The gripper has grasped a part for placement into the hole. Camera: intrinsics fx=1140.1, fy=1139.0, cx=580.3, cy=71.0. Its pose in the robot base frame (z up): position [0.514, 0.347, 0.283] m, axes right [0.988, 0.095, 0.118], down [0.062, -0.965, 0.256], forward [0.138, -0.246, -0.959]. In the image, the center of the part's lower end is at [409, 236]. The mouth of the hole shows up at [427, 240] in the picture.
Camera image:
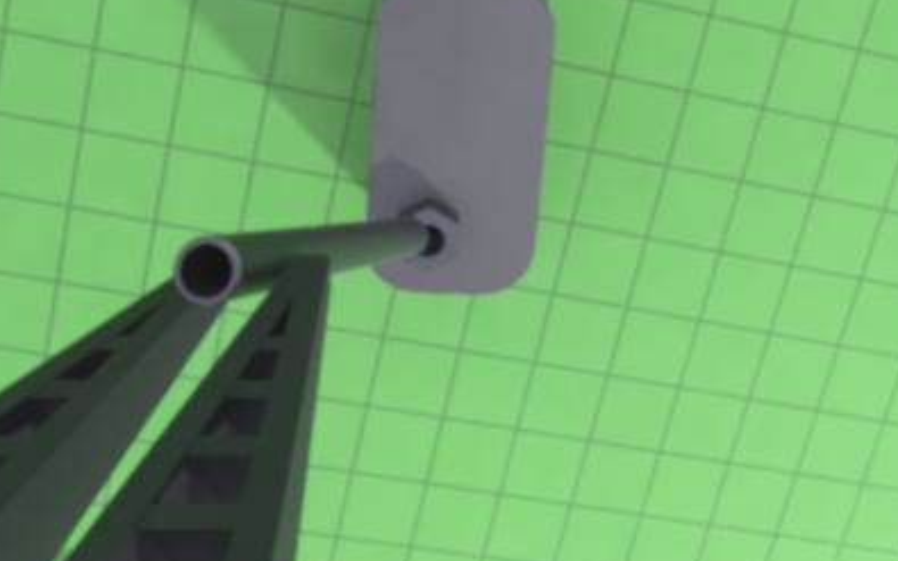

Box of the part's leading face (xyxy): [390, 217, 428, 255]
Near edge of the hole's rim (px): [428, 224]
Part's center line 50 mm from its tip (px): [339, 248]
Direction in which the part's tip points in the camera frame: [0.06, 0.11, 0.99]
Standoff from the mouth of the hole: 28 mm
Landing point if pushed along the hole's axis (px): [412, 184]
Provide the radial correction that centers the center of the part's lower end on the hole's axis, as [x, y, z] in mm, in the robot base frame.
[4.0, -13.0, 0.0]
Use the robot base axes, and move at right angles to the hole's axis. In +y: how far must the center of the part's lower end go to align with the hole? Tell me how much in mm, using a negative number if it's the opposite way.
-13
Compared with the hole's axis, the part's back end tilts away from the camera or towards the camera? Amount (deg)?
Towards, 21 degrees
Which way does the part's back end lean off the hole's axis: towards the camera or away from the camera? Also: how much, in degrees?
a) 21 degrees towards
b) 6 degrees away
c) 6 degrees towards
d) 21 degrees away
a
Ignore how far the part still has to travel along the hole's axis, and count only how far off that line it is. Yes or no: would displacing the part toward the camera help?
No
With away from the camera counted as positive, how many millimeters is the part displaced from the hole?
-13 mm
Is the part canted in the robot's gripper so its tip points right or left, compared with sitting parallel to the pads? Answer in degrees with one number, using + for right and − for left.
+4
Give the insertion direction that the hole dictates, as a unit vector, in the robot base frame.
[0.00, 0.00, -1.00]
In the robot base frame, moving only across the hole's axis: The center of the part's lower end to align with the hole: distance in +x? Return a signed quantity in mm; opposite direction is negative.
+4
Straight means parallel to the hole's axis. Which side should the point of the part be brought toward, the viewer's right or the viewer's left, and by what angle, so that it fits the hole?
The viewer's left, 12°
